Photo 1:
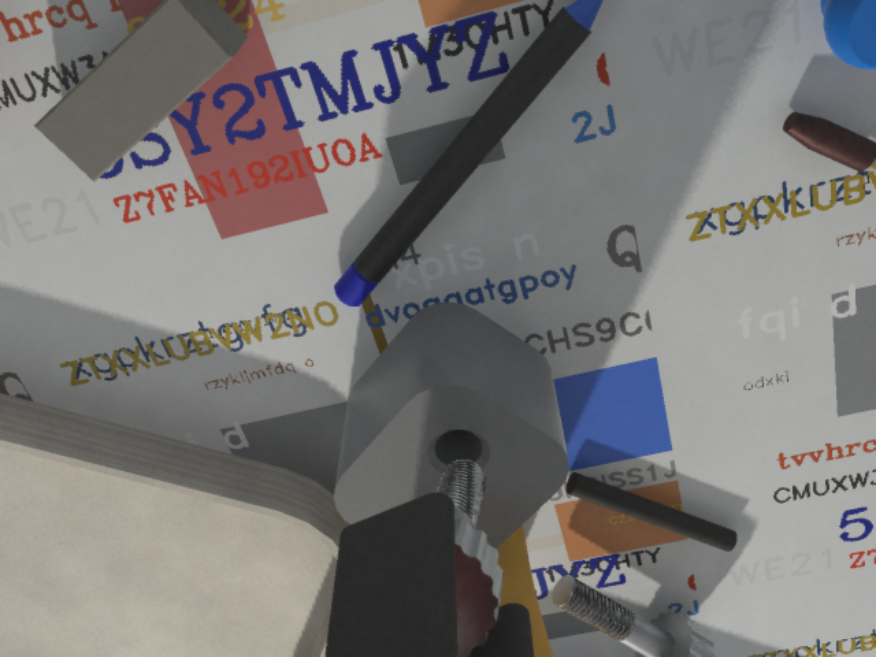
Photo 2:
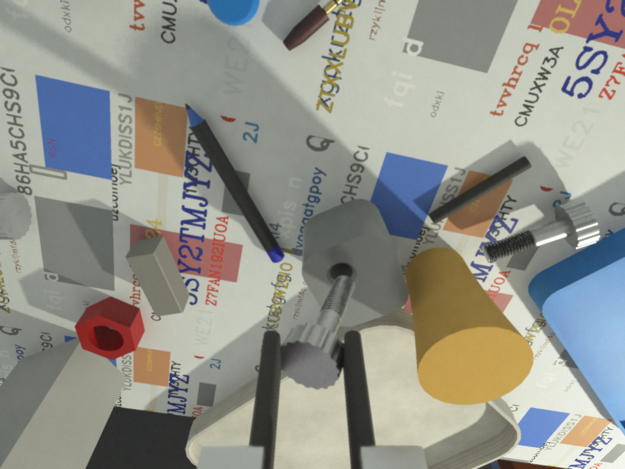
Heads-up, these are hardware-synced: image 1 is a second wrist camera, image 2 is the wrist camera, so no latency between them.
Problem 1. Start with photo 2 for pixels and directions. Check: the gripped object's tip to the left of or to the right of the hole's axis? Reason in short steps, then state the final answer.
Tip at [345, 283], hole at [341, 274]
Gap along the axis ≈ 7.9 mm
Pushed straight in, it lands at [344, 273]
Its miss has a component of 2.8 px to the right
Scale that way ≈ 2.1 px/mm
Offset = 2.8 / 2.1 = 1.3 mm
=> Right
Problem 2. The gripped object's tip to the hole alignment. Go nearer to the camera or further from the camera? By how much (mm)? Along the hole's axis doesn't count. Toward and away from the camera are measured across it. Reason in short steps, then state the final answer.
Photo 2: tip at [345, 283], hole at [341, 274]
Photo 1: tip at [464, 478], hole at [458, 453]
Let g be the gap along the axis, d the offset away from photo 2's camera, and s the offset to the right in photo 2
s ≈ 1.3 mm
In photo 2 it looks 4.3 mm out along the axis: 0.6 g + 0.8 d = 4.3
In photo 1 it looks 1.2 mm across the axis (right is positive): -0.84 d + 0.54 s = 1.2
Solving: g = 8.0 mm, d = -0.6 mm
=> Further, 0.6 mm
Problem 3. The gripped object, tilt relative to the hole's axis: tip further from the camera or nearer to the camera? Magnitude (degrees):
Further, 3°
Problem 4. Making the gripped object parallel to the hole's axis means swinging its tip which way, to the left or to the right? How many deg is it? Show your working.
Tip at [345, 283]
50 mm back along its center line: [308, 363]
If it were straight, that would be at [354, 370]
The difference has a component of 45.3 px to the left
At about 2.76 px/mm, that's 45.3 / 2.76 = 16.4 mm
Its rear end leans asin(16.4 / 50) = 19° that way, so its tip points to the right
=> Left, 19°
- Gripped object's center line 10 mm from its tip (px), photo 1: [459, 497]
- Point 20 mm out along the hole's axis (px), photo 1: [460, 514]
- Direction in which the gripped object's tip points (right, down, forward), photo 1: [0.15, -0.24, 0.96]
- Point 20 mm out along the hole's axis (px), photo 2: [344, 302]
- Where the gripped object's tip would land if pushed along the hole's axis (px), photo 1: [463, 455]
